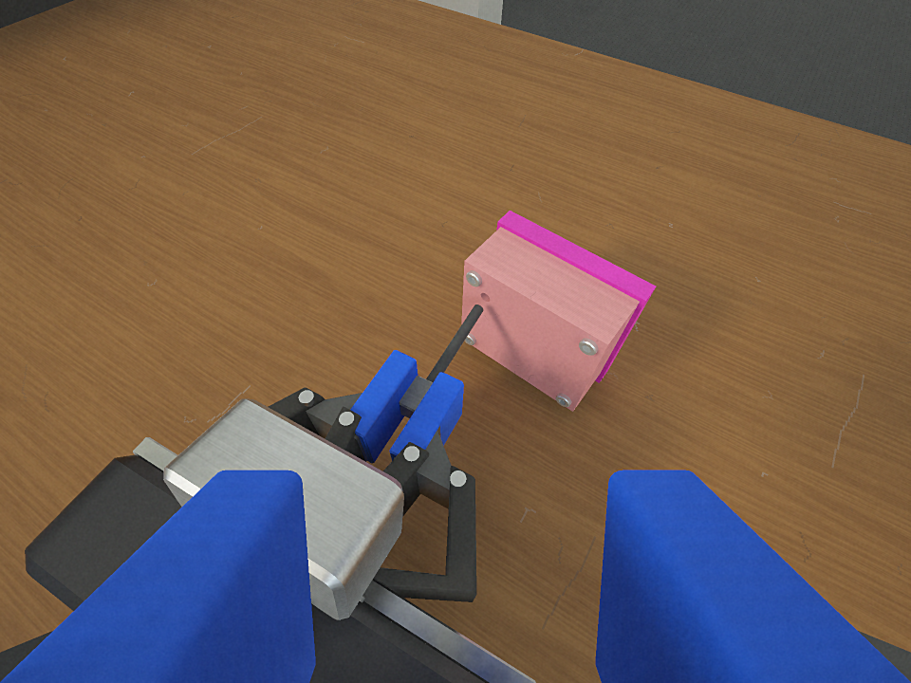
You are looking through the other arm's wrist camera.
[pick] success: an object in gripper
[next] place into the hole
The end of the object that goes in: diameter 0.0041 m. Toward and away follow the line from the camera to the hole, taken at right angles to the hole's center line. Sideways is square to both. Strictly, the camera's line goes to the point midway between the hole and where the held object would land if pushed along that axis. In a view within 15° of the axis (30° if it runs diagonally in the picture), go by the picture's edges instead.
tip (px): (478, 308)
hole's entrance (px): (485, 297)
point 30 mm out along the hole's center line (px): (437, 347)
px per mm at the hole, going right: 2.5
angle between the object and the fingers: 0.0 degrees
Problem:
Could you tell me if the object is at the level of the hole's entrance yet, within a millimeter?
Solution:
no
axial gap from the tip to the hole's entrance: 5.3 mm
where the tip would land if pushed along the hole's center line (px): (486, 300)
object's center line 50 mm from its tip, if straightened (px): (392, 398)
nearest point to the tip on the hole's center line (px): (477, 305)
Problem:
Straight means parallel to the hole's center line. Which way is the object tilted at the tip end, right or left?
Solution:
Left
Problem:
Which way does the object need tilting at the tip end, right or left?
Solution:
Right
